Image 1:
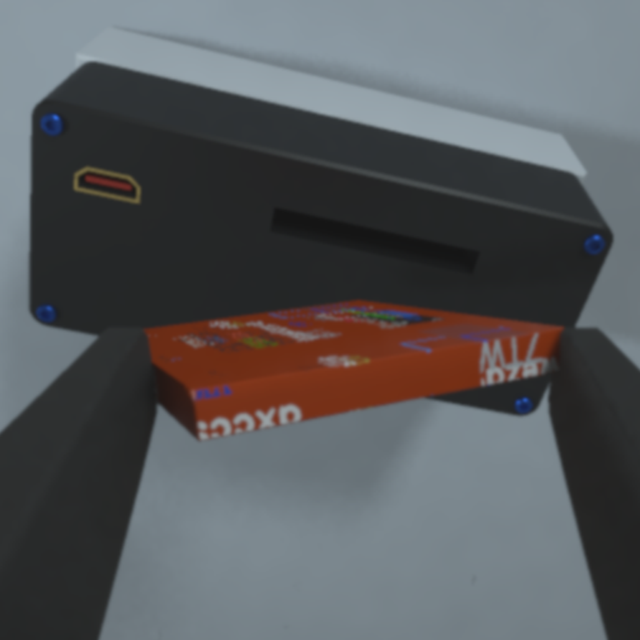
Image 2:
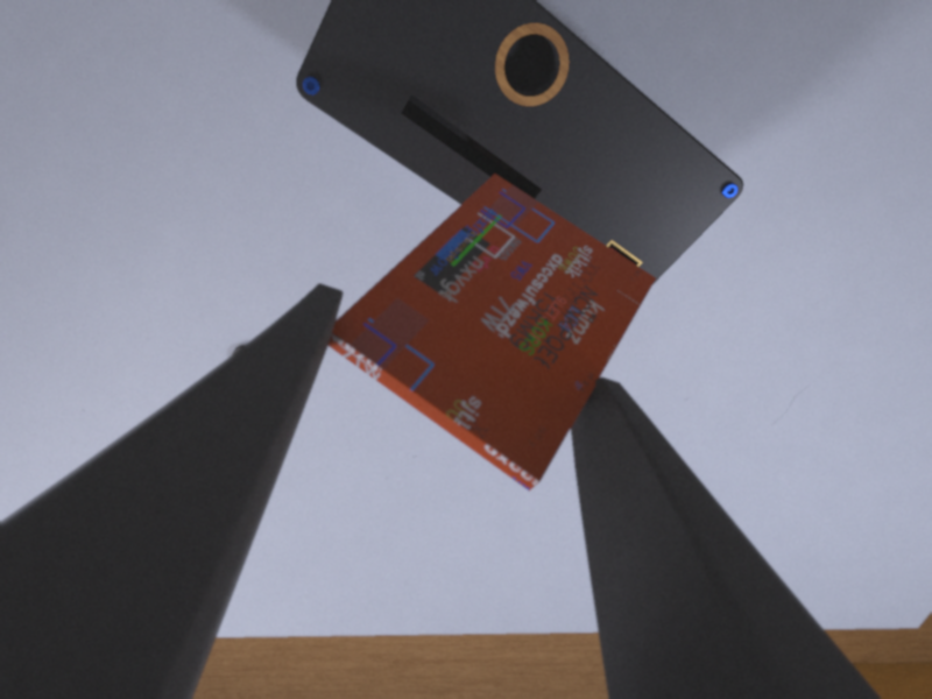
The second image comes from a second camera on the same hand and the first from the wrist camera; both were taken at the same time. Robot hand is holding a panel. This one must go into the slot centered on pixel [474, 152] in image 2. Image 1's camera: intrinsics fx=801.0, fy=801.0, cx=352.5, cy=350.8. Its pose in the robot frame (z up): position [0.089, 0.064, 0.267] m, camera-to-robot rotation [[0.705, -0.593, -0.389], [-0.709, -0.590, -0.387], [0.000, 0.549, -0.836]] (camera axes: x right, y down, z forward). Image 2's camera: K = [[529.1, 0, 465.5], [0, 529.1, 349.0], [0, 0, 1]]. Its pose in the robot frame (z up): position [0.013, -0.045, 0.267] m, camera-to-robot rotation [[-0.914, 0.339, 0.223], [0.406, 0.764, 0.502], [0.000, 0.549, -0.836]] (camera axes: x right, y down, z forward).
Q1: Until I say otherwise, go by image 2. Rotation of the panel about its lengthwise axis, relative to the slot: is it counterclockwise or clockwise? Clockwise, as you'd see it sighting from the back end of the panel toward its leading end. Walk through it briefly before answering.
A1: Across its leading end, its midline runs from (492, 181) to (650, 284)
Matched to the slot, that would run from (500, 166) to (637, 296)
So it's rolled about 13° counterclockwise
=> Counterclockwise

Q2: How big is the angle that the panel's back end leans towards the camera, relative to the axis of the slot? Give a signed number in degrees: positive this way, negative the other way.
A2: -4

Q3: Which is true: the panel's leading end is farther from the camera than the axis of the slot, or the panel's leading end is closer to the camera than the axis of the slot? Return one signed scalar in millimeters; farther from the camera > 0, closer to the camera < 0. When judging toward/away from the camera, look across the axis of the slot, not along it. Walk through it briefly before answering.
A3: Image 2: leading end at (569, 232), slot at (474, 152)
Image 1: leading end at (244, 330), slot at (375, 241)
Let g be the gap along the axis, d the offset away from image 2's camera, and s the offset to the right in image 2
s ≈ 21.9 mm
In image 2 it looks 23.1 mm out along the axis: 0.22 g + 0.94 d - 0.24 s = 23.1
In image 1 it looks 17.1 mm out along the axis: 0.43 g - 0.73 d + 0.53 s = 17.1
Solving: g = 45.8 mm, d = 19.4 mm
=> 19.4
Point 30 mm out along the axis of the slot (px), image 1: (378, 298)
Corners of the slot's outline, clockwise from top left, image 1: (274, 207), (480, 251), (472, 274), (269, 231)
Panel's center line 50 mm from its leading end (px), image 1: (334, 358)
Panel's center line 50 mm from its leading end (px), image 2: (481, 342)
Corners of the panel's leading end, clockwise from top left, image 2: (495, 173), (656, 277), (644, 291), (488, 190)
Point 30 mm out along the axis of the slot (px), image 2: (475, 176)
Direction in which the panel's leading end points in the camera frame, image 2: [0.52, -0.64, 0.56]
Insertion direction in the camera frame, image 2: [0.00, -0.55, 0.84]
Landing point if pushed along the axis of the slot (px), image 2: (548, 186)
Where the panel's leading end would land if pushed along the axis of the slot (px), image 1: (263, 238)
